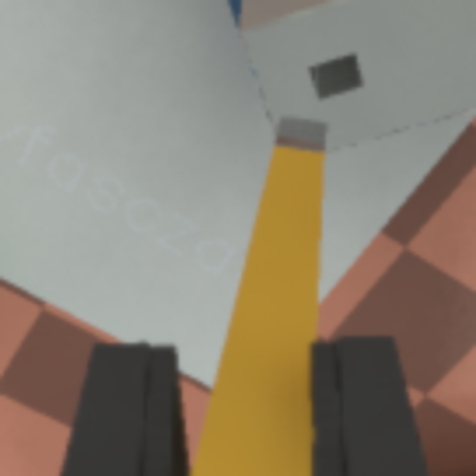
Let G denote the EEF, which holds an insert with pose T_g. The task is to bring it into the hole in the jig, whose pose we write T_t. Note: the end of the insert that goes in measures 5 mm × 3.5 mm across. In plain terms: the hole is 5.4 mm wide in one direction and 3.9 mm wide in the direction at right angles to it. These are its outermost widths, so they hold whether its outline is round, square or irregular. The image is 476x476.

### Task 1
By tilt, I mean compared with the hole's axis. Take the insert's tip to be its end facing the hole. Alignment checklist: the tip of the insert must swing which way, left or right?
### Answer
left

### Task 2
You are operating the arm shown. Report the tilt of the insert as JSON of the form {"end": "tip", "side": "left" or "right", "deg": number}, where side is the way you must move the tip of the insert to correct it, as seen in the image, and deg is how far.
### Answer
{"end": "tip", "side": "left", "deg": 3}

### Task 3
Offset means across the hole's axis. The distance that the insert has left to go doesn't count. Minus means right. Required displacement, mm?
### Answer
-3.6 mm

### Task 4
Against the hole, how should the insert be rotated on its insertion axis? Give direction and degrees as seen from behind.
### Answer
Anticlockwise 25°

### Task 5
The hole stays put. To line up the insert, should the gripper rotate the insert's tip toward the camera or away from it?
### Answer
Rotate the tip 5° toward the camera.

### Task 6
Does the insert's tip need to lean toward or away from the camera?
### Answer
It needs to lean toward the camera.
